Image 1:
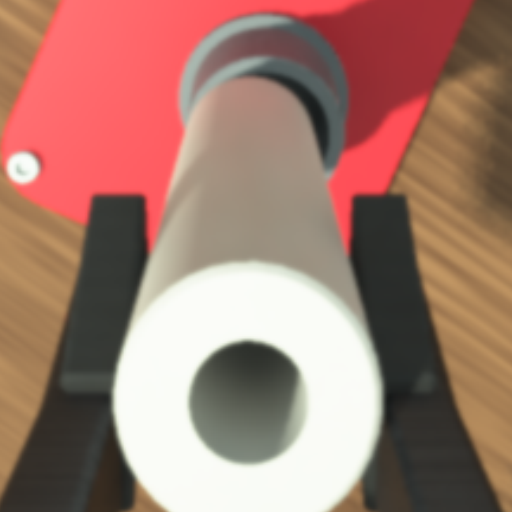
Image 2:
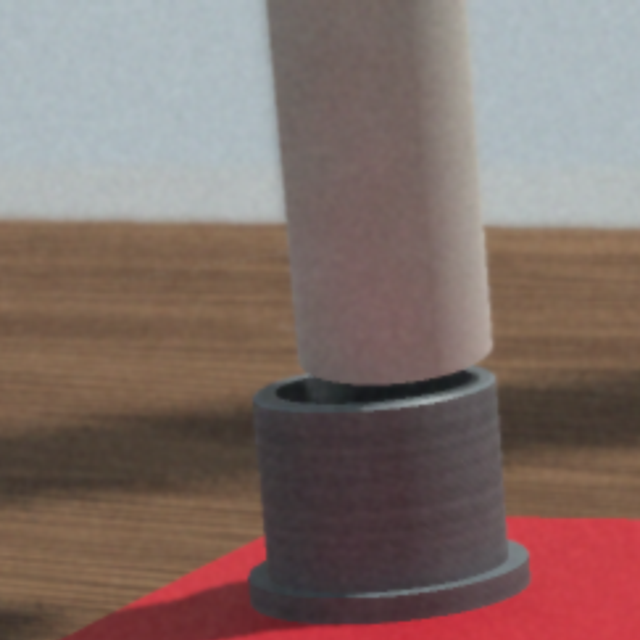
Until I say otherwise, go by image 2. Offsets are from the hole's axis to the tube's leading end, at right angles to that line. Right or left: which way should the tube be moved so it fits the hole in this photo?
left
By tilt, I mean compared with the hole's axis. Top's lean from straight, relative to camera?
9° toward the camera.
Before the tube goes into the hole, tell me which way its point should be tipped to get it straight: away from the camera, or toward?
Toward
